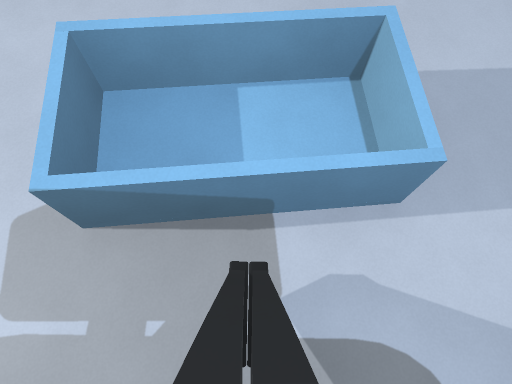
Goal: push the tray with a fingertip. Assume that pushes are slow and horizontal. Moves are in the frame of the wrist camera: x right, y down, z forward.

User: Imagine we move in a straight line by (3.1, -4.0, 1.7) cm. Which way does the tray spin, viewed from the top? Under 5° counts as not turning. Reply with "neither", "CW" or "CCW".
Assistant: CCW

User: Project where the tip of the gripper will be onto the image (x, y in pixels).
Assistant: (346, 145)

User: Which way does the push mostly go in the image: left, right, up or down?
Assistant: up

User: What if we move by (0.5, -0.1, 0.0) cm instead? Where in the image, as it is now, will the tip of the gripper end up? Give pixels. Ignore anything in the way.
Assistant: (268, 277)

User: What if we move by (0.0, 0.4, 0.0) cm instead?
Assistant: (248, 295)
